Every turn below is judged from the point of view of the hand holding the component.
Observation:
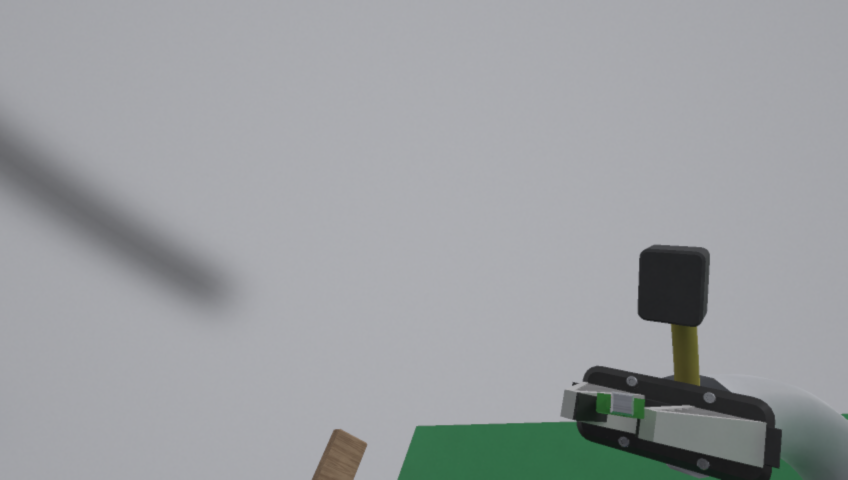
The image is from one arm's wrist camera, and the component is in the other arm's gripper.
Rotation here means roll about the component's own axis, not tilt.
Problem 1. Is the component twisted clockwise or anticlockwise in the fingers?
Clockwise
